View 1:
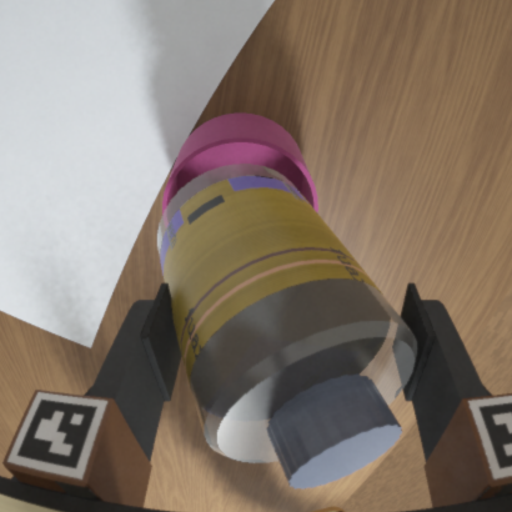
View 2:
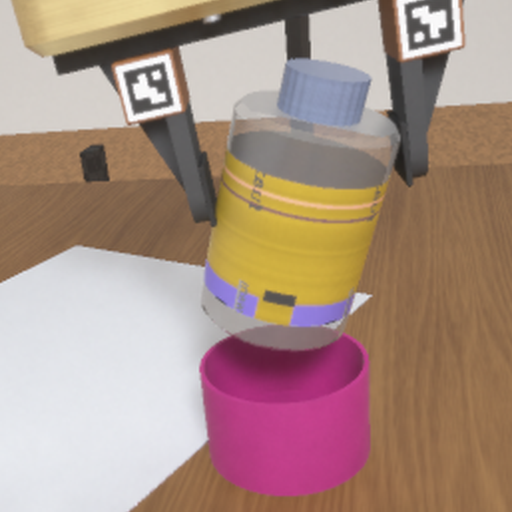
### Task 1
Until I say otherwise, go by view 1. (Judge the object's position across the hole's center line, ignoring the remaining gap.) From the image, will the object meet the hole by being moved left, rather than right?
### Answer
No
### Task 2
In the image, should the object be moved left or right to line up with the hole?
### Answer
Right
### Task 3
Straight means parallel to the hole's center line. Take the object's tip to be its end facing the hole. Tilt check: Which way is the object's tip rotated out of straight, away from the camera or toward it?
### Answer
The tip is rotated 3° toward the camera.
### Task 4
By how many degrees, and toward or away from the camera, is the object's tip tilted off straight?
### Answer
3 degrees, toward the camera.
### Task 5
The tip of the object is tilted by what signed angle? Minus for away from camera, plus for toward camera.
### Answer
+3°
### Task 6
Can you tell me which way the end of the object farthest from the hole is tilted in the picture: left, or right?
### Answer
Right
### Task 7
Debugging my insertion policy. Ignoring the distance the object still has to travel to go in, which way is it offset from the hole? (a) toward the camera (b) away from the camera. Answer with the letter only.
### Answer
a
